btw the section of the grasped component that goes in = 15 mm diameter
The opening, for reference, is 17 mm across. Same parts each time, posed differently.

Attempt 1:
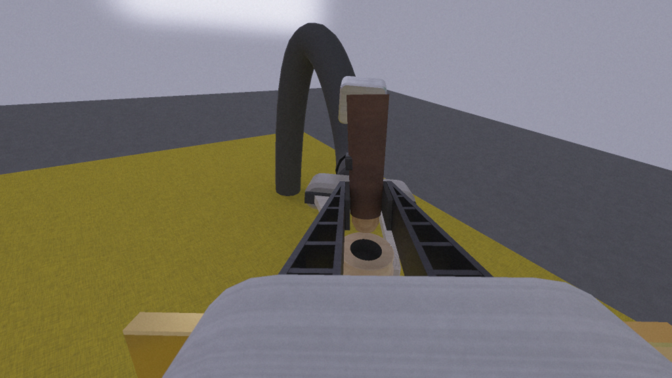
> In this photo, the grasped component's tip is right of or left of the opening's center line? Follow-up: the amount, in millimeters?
left, 2.0 mm
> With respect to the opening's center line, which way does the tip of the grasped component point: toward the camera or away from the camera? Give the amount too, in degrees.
toward, 10°
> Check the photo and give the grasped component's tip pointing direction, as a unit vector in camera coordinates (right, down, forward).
[0.02, 0.95, 0.32]
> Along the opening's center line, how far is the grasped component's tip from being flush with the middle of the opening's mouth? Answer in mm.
5.8 mm

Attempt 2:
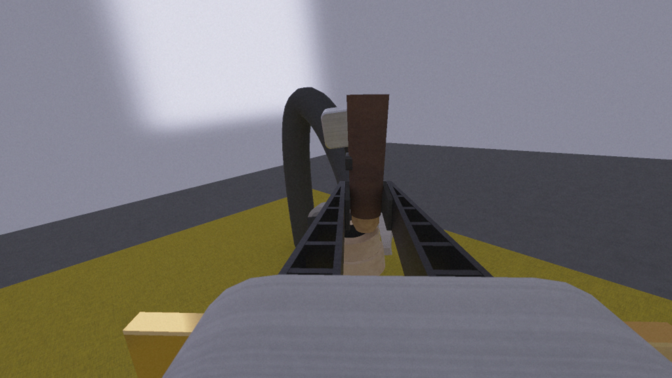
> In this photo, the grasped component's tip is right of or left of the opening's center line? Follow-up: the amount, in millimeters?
right, 7.3 mm
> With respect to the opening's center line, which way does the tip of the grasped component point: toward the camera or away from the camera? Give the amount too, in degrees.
away, 1°
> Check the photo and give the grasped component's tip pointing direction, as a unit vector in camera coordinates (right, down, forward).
[0.02, 0.95, 0.32]
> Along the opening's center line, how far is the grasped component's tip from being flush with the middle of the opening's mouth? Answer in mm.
1.9 mm

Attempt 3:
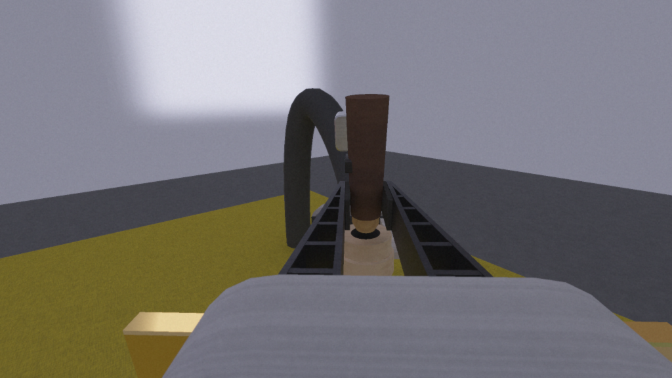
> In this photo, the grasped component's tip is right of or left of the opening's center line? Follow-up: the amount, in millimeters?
right, 0.1 mm
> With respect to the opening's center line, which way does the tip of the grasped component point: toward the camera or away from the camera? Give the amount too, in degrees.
away, 7°
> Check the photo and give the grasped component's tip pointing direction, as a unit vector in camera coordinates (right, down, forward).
[0.03, 0.91, 0.41]
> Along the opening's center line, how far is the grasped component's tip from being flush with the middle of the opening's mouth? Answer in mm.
5.1 mm

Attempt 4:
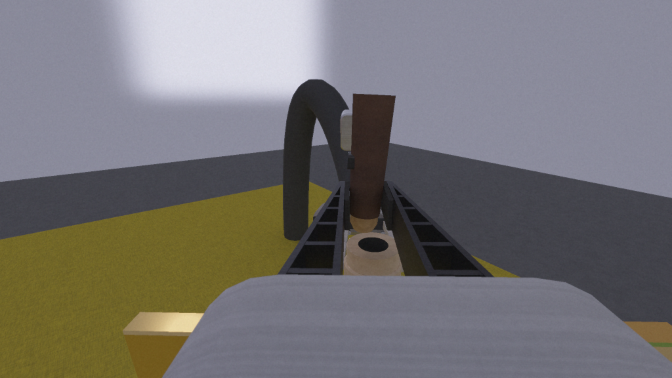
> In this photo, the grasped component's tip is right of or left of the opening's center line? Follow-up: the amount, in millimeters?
left, 5.9 mm
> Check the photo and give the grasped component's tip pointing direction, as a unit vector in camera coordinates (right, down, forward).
[-0.04, 0.95, 0.32]
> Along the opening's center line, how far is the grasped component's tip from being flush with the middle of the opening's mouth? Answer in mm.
9.7 mm

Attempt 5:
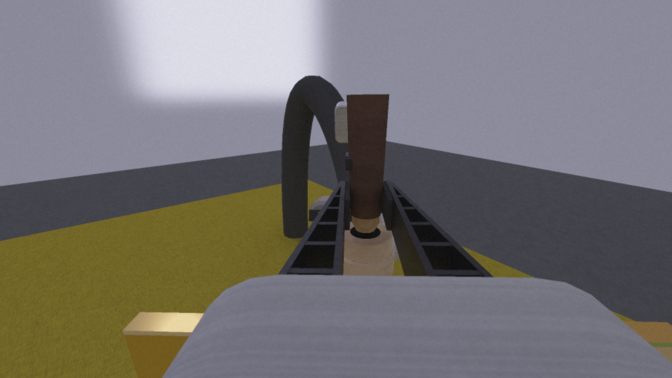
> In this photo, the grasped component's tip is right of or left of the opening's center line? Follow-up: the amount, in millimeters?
0.0 mm
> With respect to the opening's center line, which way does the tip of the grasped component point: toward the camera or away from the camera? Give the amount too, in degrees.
0°
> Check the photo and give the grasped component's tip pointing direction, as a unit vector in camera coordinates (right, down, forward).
[0.02, 0.95, 0.32]
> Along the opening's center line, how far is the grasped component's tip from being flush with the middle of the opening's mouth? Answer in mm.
1.8 mm

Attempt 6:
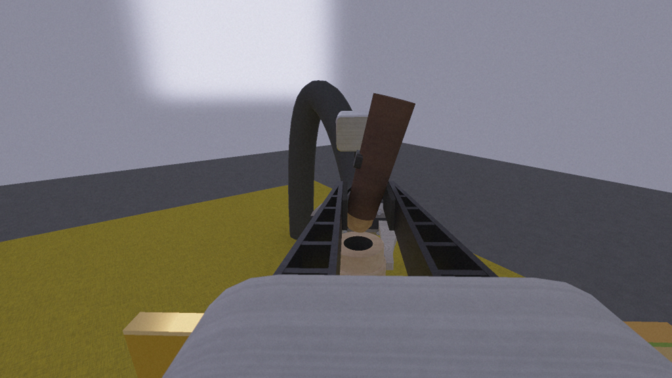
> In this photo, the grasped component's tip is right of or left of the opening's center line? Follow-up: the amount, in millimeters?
left, 0.9 mm
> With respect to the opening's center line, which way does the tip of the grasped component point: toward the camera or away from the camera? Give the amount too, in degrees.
away, 2°
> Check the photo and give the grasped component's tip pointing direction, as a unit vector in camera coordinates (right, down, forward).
[-0.22, 0.90, 0.36]
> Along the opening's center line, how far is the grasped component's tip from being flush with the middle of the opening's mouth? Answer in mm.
11.7 mm

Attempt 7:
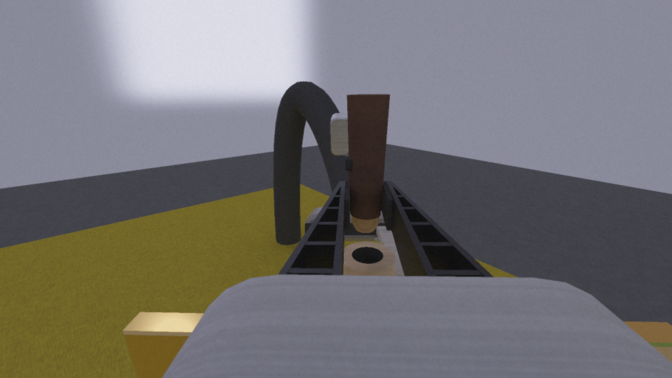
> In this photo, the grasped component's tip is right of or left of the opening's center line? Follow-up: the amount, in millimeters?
left, 1.5 mm
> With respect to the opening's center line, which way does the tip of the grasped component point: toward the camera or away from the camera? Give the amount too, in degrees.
away, 1°
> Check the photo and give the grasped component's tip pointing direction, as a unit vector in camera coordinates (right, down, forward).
[0.01, 0.94, 0.34]
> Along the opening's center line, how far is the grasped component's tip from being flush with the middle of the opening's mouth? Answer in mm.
12.1 mm

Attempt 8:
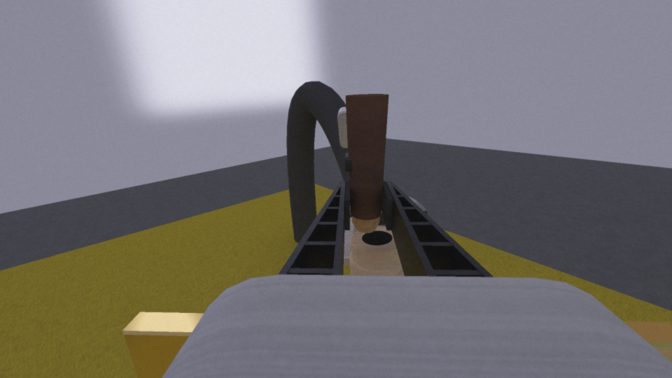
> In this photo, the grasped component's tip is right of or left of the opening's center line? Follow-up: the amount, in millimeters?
left, 6.0 mm
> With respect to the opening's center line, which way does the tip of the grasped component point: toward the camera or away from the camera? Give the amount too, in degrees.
away, 2°
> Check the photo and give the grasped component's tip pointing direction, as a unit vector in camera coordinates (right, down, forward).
[0.03, 0.93, 0.36]
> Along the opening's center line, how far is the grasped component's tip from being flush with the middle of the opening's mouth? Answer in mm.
5.9 mm
